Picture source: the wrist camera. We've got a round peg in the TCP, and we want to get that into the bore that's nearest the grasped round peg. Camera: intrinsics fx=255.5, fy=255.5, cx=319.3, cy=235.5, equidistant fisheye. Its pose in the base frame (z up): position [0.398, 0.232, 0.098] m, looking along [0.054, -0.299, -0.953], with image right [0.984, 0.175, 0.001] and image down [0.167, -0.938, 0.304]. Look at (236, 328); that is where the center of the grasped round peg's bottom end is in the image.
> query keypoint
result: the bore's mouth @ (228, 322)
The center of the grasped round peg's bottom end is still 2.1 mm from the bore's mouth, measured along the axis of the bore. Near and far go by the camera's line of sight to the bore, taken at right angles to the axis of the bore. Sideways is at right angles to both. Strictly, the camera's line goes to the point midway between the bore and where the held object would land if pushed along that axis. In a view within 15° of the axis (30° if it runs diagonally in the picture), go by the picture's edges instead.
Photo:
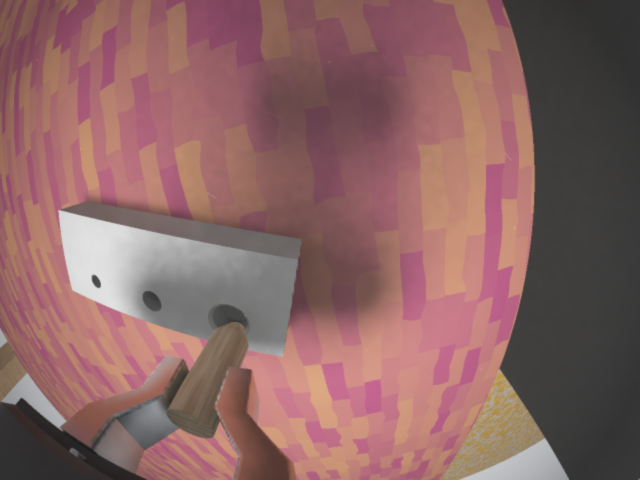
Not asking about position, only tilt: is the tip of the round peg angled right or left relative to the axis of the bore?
Right
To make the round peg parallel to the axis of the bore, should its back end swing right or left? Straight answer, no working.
Right
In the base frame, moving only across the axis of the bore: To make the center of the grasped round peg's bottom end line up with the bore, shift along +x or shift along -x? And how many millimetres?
-x, 4.8 mm
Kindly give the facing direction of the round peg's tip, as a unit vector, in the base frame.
[0.05, 0.01, -1.00]
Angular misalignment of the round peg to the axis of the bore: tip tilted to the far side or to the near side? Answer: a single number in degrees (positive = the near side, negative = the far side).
+1
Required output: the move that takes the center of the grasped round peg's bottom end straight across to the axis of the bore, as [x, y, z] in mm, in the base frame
[-4.8, 0.7, 0.0]
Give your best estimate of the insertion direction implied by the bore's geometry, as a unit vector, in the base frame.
[0.00, 0.00, -1.00]
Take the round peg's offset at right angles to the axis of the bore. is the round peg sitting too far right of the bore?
yes
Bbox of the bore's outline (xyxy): [211, 306, 246, 336]
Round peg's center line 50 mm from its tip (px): (194, 415)
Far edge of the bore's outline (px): (223, 334)
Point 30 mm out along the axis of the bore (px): (206, 366)
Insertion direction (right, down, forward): [0.00, -0.30, 0.95]
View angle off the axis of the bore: 42°
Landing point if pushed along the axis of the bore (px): (238, 325)
